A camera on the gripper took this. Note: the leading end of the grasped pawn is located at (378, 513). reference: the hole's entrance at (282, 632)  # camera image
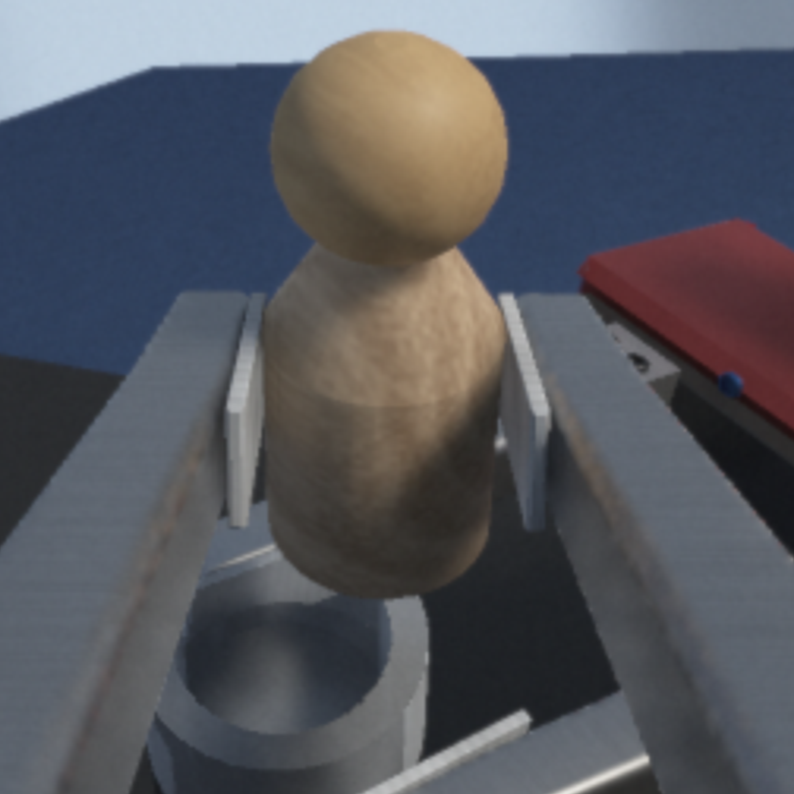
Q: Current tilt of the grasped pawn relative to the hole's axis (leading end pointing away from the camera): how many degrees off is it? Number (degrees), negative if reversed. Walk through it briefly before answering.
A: If it were straight, the grasped pawn would be seen about 42° from end-on
It's seen about 44° from end-on
Its back end leans 44 - 42 = 2° farther from the camera, so its leading end points closer to the camera
Answer: -2
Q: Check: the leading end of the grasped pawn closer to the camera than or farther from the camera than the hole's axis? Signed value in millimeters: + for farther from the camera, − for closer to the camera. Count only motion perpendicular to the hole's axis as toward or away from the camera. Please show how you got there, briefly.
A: Leading end at (378, 513), hole at (282, 632)
Gap along the axis ≈ 19.2 mm
Pushed straight in, it lands at (376, 618)
Its miss has a component of 13.5 px farther from the camera
Scale that way ≈ 6.67 px/mm
Offset = 13.5 / 6.67 = 2.0 mm
Answer: 2.0
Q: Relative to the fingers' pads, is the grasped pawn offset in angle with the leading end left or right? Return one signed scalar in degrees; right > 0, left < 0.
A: 0
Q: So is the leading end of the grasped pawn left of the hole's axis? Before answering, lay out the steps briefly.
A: Leading end at (378, 513), hole at (282, 632)
Gap along the axis ≈ 19.2 mm
Pushed straight in, it lands at (376, 618)
Its miss has a component of 94.1 px right
Scale that way ≈ 7.85 px/mm
Offset = 94.1 / 7.85 = 12.0 mm
Answer: No
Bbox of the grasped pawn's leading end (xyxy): [272, 439, 484, 598]
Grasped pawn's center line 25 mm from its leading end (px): (382, 349)
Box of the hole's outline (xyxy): [173, 545, 391, 733]
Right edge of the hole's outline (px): (391, 631)
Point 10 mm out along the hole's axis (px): (280, 579)
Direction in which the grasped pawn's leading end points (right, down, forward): [0.00, 0.87, 0.49]
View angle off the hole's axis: 37°
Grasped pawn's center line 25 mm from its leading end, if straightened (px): (381, 355)
